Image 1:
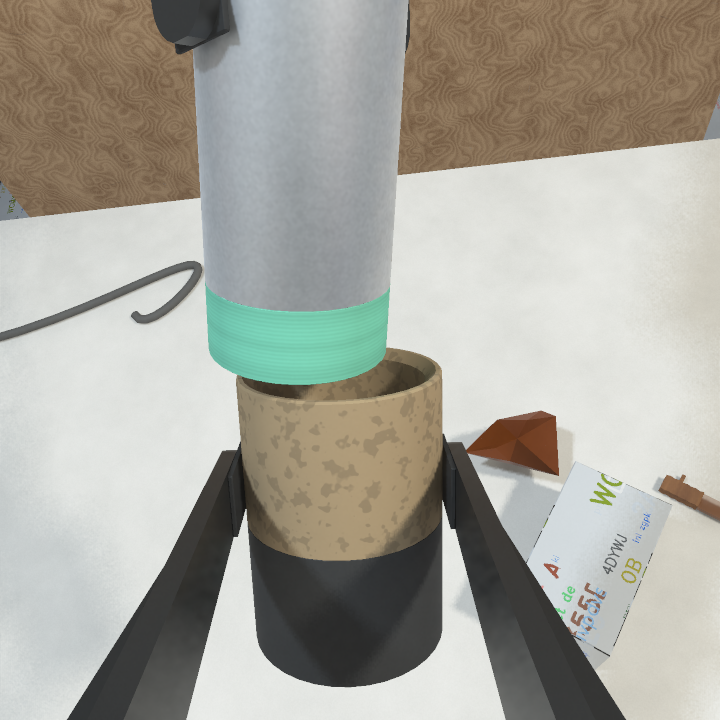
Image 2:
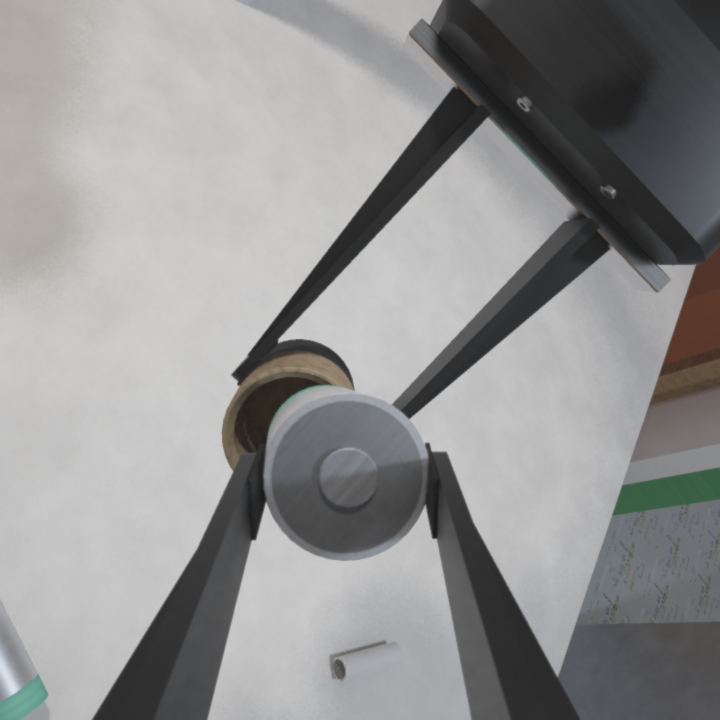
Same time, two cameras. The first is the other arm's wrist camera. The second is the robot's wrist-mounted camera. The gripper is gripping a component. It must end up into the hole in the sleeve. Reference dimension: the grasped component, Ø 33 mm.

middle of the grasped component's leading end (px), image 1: (298,346)
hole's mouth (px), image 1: (339,369)
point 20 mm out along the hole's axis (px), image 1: (334,269)
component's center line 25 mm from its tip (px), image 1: (299,214)
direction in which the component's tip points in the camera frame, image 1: [-0.04, 0.90, 0.43]
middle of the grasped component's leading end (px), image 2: (326,443)
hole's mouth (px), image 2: (292,436)
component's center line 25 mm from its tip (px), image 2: (333,454)
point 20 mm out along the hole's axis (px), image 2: (288,457)
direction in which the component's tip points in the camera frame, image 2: [-0.11, 0.01, 0.99]
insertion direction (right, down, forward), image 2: [-0.04, -0.17, 0.98]
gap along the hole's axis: 6.7 mm
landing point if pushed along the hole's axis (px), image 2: (326,437)
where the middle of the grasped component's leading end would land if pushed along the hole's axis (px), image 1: (300,380)

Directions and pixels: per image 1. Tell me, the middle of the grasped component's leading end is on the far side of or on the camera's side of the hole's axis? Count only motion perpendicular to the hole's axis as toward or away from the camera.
camera's side

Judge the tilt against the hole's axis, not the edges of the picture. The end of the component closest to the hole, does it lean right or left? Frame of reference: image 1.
It leans left.

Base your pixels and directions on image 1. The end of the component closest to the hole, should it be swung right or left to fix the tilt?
It should be swung right.

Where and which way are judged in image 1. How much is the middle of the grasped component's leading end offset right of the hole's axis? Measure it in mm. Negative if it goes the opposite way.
-7.6

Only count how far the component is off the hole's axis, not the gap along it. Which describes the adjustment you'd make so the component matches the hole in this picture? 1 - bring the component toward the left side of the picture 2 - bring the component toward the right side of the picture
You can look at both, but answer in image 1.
2

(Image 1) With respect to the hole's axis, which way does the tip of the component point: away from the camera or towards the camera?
away
